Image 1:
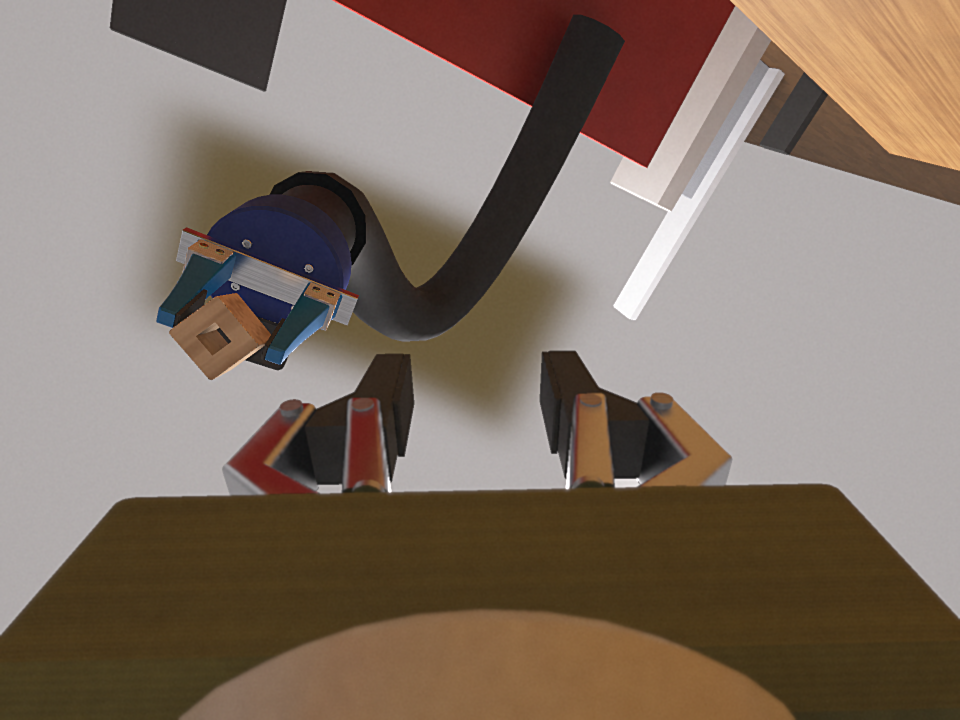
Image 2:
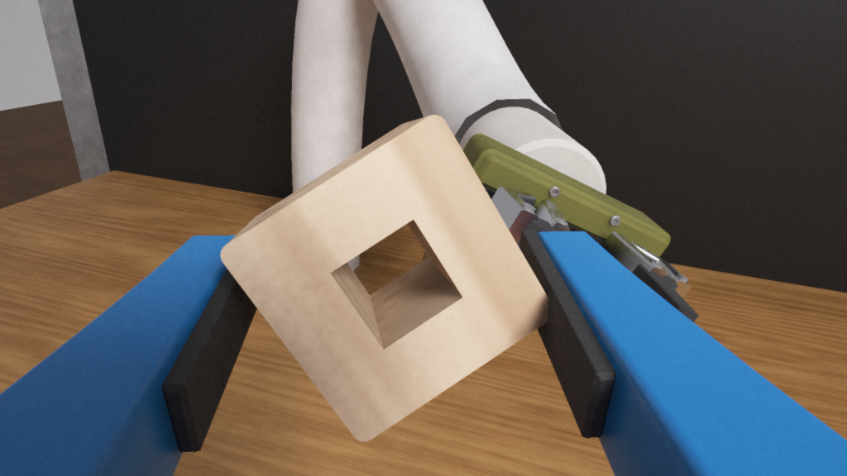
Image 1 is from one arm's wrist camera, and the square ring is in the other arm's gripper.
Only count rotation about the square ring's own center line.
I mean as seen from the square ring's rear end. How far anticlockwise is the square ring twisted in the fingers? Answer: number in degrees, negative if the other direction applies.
32
